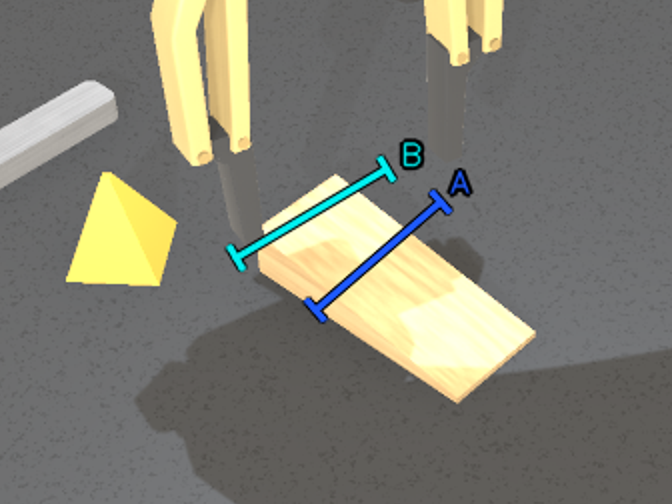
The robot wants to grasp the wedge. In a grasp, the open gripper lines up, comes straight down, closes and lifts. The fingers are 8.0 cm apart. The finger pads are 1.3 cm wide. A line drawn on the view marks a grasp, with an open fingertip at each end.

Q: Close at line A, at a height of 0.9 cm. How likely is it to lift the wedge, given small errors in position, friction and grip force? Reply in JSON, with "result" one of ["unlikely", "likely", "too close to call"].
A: {"result": "likely"}
